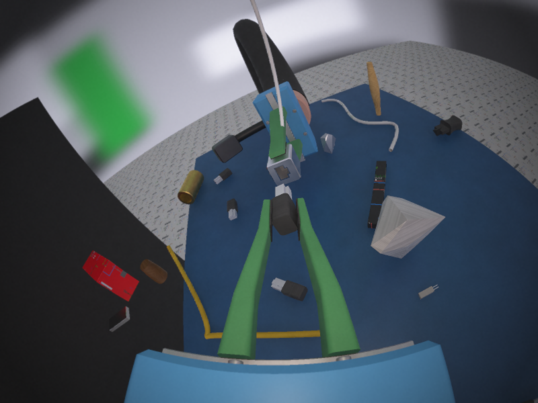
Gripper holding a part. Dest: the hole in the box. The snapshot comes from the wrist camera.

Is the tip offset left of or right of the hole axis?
right
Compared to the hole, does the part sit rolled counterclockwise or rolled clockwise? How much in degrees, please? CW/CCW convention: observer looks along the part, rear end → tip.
counterclockwise, 2.2°
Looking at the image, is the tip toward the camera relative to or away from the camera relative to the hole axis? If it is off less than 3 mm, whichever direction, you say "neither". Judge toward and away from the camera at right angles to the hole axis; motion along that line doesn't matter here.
neither
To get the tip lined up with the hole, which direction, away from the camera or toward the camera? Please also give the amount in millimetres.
away, 1 mm
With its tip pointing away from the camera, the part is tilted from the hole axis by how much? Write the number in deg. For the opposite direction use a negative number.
+2.4
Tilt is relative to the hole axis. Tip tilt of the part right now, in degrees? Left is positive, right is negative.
+4.0°
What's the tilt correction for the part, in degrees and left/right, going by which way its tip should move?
4.0° right
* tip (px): (283, 191)
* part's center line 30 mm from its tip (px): (284, 217)
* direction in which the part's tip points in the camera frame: [0.03, -0.59, 0.81]
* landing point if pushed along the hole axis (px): (284, 171)
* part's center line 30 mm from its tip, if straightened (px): (281, 218)
